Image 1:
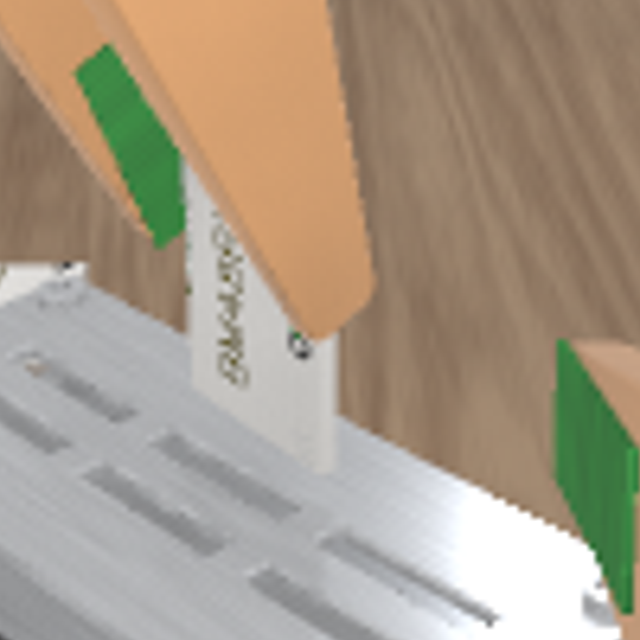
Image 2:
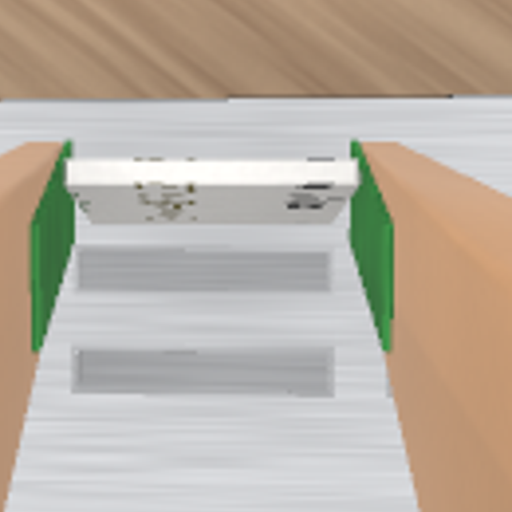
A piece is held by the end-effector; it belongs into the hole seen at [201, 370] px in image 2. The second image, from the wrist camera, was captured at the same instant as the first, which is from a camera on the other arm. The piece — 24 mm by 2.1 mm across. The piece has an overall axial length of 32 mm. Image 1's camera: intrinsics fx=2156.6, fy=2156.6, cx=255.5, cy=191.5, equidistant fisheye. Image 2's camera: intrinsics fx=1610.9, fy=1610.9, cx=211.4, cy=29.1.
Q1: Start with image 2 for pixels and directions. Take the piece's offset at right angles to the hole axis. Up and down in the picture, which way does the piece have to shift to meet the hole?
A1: Down

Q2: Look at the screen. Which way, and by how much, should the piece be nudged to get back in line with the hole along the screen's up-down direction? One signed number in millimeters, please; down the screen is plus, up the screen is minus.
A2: +15.3 mm

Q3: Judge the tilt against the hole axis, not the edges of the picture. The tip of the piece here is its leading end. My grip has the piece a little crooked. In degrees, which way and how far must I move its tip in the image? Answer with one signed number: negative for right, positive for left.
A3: -7°

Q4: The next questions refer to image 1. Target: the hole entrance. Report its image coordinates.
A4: (153,504)

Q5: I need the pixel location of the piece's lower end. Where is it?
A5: (261,428)

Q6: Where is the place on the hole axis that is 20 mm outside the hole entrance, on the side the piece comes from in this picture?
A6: (132,352)

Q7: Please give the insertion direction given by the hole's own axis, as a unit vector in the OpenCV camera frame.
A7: [0.09, 0.91, 0.40]

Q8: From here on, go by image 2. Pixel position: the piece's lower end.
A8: (211,214)

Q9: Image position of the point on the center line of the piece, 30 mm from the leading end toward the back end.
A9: (211,175)

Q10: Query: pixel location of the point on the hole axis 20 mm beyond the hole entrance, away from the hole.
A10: (173,367)

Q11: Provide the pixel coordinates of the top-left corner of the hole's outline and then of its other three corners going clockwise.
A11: (76,350), (328,352), (328,391), (75,388)

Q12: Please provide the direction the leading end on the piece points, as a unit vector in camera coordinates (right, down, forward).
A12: [0.00, 0.22, 0.98]

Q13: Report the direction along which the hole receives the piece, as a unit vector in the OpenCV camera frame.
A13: [0.12, 0.22, 0.97]

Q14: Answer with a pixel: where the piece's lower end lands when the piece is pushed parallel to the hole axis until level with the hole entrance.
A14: (216,218)

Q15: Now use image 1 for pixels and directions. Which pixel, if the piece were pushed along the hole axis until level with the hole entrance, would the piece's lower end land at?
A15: (264,458)

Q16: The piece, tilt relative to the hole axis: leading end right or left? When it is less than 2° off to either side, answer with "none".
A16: Left
